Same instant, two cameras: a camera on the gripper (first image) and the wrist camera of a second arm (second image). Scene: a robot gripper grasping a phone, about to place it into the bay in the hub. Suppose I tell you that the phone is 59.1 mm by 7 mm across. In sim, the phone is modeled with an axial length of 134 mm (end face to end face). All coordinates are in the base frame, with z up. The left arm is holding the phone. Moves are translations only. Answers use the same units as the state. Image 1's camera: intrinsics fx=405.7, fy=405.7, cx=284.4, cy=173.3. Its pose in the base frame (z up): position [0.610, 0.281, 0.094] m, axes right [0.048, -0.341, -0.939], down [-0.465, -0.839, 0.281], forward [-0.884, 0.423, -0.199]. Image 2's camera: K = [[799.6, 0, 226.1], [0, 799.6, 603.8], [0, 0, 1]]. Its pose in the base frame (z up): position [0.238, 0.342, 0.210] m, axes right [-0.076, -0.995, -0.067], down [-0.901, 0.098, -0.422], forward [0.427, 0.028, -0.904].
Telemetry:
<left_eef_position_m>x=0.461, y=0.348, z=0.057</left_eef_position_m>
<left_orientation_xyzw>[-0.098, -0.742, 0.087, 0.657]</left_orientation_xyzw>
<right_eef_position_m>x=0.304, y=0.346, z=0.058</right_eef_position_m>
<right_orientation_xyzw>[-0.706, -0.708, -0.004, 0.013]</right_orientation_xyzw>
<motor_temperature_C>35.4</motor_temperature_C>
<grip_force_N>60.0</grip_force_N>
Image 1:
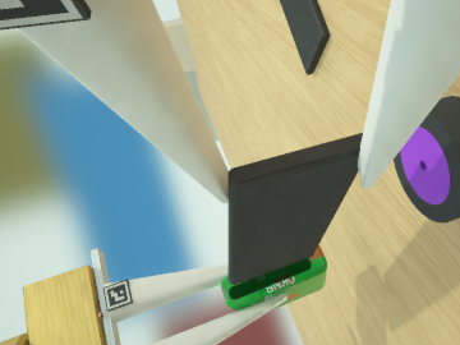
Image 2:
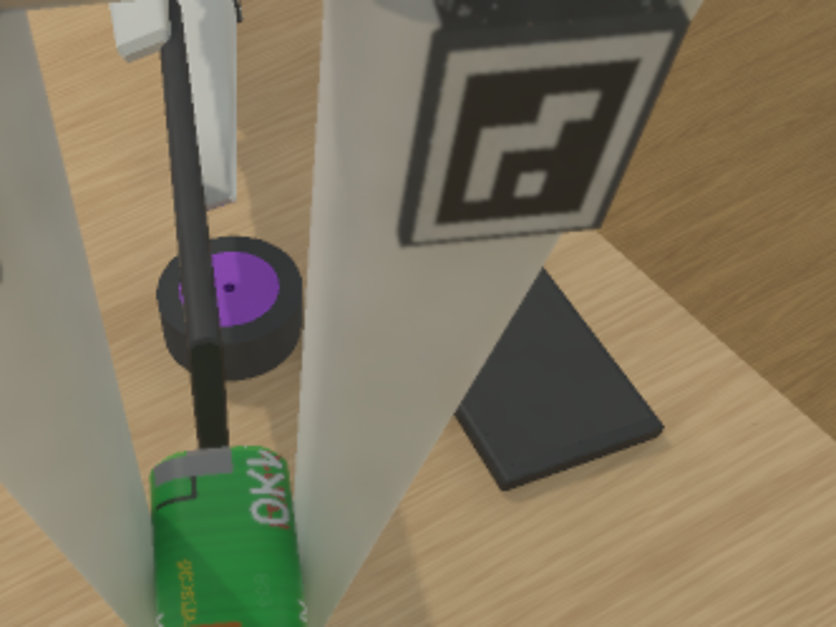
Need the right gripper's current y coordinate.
0.346

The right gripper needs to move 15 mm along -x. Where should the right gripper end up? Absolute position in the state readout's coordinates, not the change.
x=0.289, y=0.346, z=0.058
